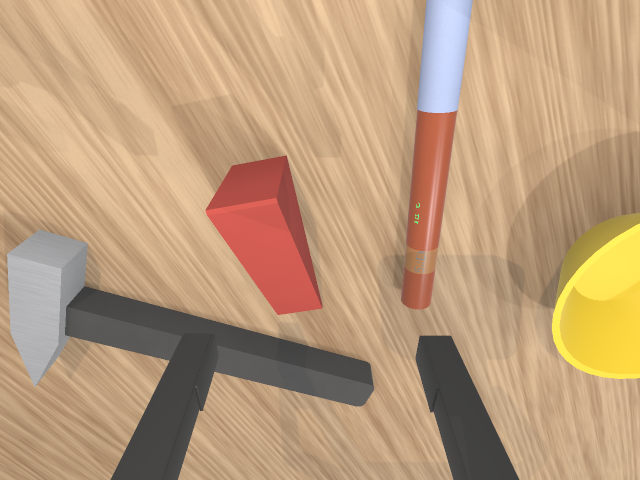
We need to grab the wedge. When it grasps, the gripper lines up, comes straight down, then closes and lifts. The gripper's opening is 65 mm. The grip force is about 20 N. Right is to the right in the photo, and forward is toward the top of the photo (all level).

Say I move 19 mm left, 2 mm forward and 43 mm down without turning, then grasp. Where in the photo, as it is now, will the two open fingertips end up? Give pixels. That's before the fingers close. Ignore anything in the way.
(195, 266) and (350, 268)

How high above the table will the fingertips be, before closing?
38 mm

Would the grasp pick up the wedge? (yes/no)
no

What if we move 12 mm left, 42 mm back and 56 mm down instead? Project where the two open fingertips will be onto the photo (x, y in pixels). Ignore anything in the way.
(229, 324) and (357, 325)

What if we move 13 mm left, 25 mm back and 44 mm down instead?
(218, 315) and (360, 316)

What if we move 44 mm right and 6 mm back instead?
(351, 358) and (546, 359)

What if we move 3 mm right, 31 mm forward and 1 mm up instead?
(212, 267) and (443, 269)

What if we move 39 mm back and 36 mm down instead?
(246, 349) and (389, 350)

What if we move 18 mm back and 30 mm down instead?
(239, 324) and (396, 325)
